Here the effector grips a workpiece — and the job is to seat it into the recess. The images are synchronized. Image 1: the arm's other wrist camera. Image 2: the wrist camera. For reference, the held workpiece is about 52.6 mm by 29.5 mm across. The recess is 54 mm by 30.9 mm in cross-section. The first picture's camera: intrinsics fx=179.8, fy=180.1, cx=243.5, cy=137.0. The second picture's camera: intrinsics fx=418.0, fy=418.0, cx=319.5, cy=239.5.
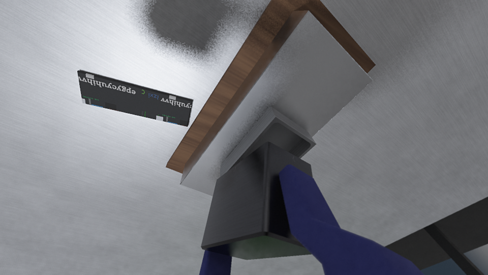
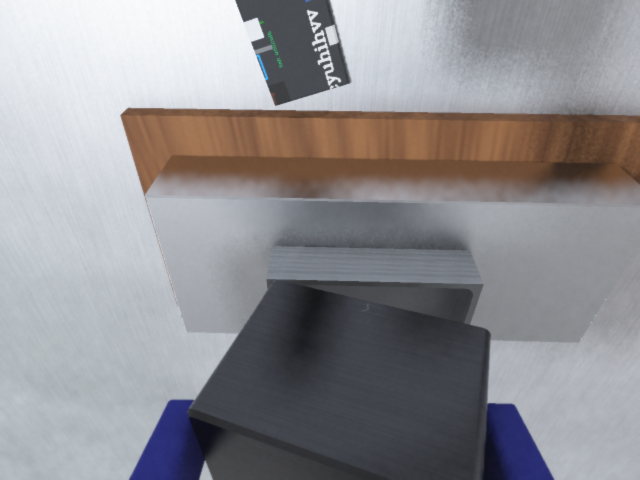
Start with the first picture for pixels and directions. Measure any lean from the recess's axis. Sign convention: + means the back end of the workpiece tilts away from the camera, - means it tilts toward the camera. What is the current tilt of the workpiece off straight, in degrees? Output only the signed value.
+12
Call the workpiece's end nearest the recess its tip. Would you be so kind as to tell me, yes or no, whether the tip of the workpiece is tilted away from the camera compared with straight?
No
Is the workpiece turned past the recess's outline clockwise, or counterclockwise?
counterclockwise
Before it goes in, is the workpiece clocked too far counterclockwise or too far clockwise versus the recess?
counterclockwise
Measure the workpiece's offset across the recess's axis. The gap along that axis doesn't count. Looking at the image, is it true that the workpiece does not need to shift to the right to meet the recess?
No
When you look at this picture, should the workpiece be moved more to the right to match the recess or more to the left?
right
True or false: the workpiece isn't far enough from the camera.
True
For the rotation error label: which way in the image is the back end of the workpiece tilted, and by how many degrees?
Left, 14°
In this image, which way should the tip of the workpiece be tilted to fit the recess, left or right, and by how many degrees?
Left, 14 degrees
